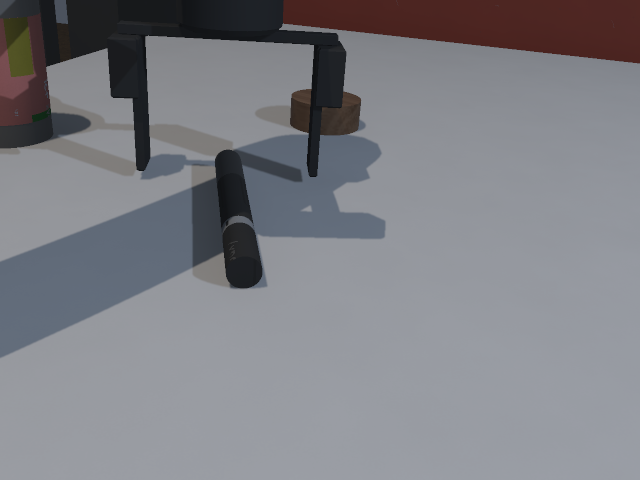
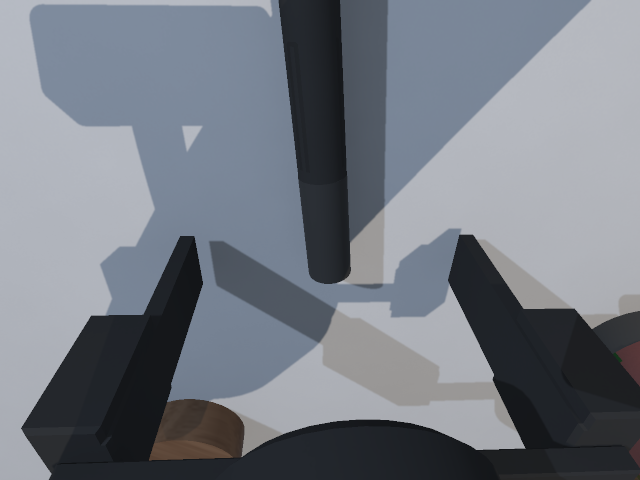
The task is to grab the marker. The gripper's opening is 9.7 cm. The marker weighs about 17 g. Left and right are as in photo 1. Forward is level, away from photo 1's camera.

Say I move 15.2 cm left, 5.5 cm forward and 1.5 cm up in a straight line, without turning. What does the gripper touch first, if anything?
The bottle
